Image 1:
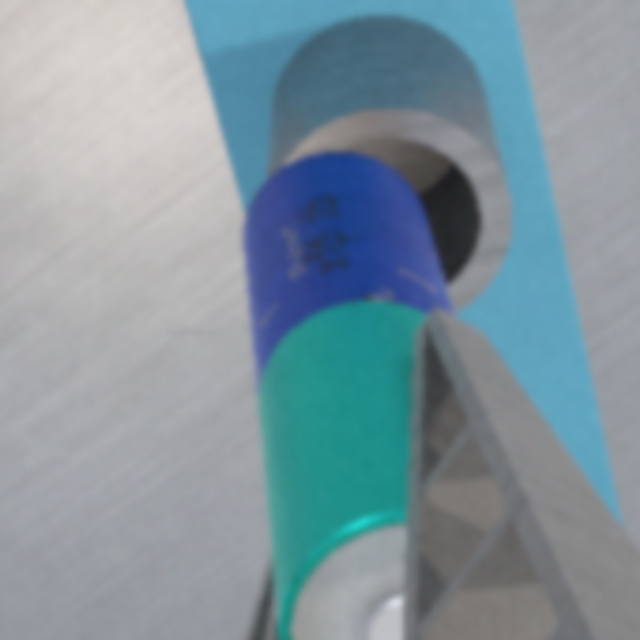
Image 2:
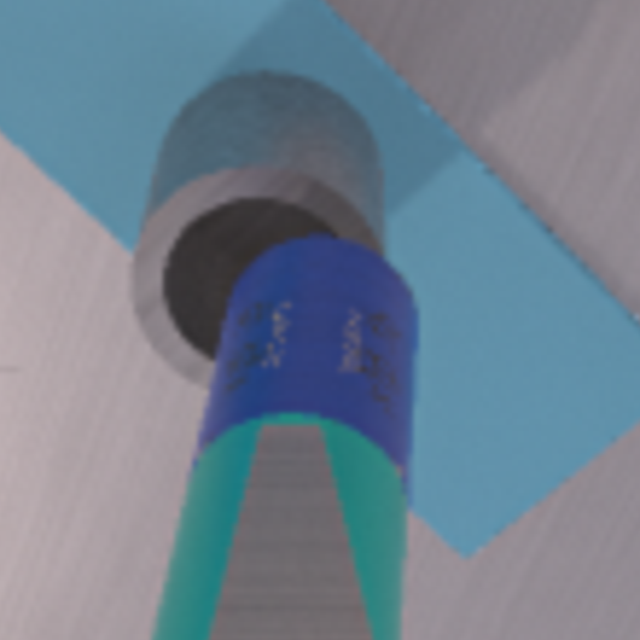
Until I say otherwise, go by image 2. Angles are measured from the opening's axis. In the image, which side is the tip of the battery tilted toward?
Right
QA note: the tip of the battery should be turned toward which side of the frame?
Left
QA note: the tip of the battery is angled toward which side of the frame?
Right
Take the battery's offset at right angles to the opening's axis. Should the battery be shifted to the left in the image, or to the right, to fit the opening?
It should be shifted to the left.
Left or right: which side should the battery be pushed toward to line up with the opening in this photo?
left
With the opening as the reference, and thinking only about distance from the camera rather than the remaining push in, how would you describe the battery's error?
Closer to the camera than the target
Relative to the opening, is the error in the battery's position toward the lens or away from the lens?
Toward the lens
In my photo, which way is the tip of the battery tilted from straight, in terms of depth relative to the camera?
Toward the camera
